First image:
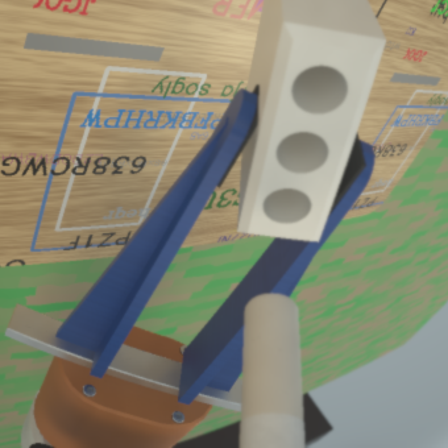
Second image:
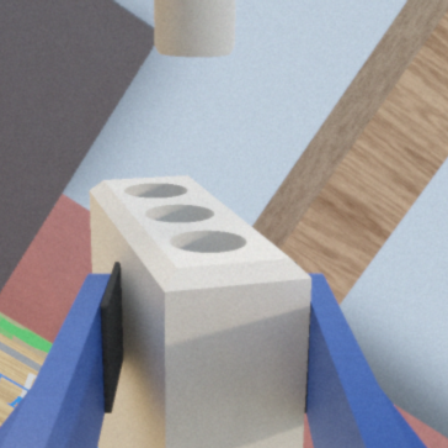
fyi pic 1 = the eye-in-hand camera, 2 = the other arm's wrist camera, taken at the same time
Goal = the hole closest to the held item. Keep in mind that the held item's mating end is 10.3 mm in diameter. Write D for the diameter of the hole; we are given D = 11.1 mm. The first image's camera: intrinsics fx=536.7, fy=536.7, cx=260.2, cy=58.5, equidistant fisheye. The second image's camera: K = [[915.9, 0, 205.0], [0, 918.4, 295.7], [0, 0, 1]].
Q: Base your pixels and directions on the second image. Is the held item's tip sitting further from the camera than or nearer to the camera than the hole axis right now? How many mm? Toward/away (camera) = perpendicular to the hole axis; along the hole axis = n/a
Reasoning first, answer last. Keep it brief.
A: The second image: tip at (194, 53), hole at (208, 241)
The first image: tip at (271, 307), hole at (287, 206)
Let g be the gap along the axis, d the offset away from the second image's camera, and s the offset to the right in the second image
s ≈ -2.1 mm
In the second image it looks 23.9 mm out along the axis: 0.96 g + 0.29 d = 23.9
In the first image it looks 19.8 mm out along the axis: 0.69 g - 0.63 d + 0.37 s = 19.8
Solving: g = 26.1 mm, d = -4.1 mm
Final answer: 4.1 mm nearer
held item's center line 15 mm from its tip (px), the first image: (271, 373)
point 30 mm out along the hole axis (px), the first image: (291, 314)
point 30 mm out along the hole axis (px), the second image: (210, 20)
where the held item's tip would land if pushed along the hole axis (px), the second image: (193, 249)
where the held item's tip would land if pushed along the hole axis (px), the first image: (270, 215)
